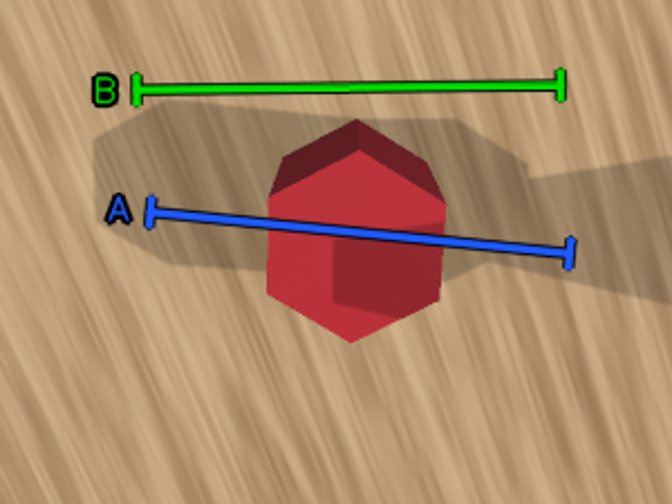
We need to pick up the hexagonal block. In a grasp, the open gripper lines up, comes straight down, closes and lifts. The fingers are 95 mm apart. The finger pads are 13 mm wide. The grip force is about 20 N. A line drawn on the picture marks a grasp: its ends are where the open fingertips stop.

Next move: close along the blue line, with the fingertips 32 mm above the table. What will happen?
It's held firmly, and lifts cleanly.
